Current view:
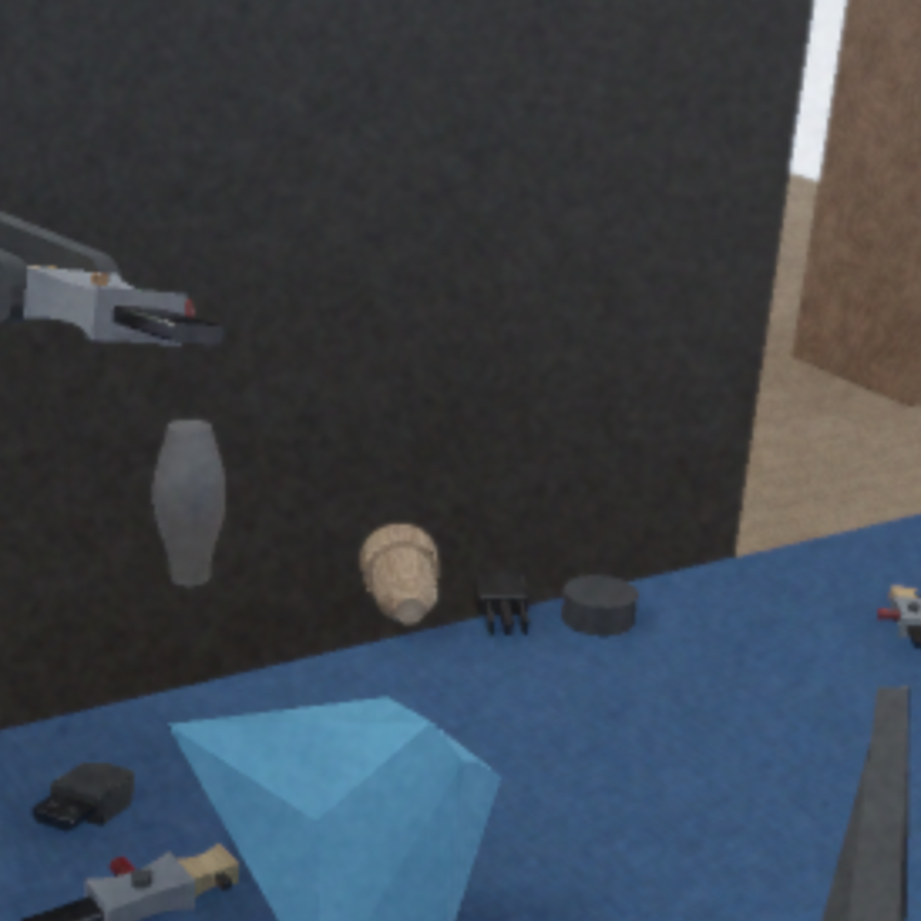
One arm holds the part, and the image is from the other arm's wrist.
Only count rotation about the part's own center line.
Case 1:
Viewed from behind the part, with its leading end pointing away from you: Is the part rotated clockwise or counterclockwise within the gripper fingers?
counterclockwise

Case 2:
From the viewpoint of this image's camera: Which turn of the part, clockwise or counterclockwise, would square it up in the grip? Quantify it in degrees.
counterclockwise, 8°
